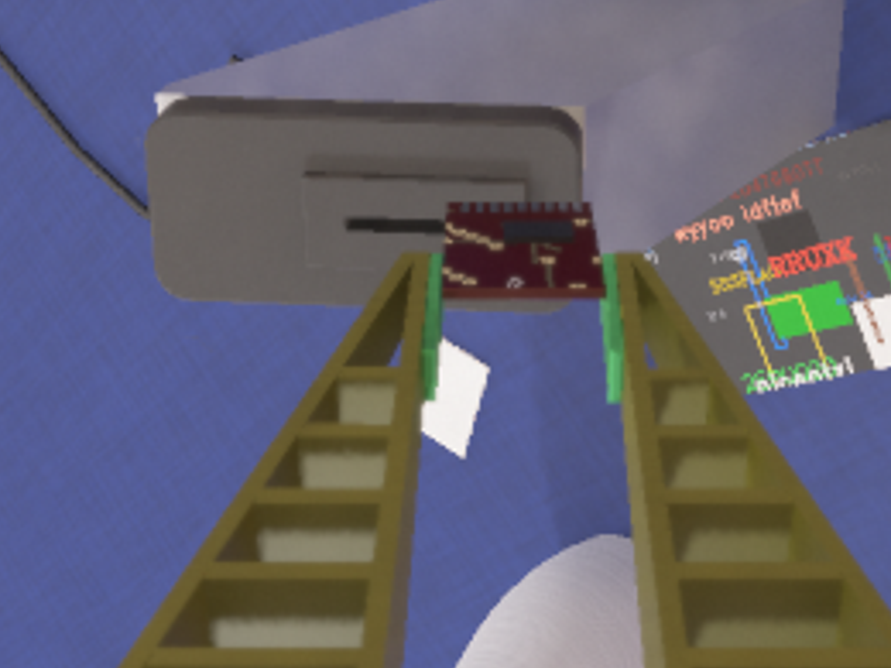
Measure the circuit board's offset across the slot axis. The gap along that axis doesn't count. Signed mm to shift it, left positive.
14.3 mm
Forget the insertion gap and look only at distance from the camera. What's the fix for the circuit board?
Move it away from the camera.
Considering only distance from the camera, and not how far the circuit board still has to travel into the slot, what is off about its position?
It is too close to the camera
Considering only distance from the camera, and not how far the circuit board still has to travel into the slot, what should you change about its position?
Move it farther from the camera
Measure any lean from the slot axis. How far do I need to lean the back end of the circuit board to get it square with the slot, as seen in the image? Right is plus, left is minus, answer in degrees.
-4.7°
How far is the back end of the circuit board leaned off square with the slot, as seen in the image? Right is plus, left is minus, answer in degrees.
4.7°
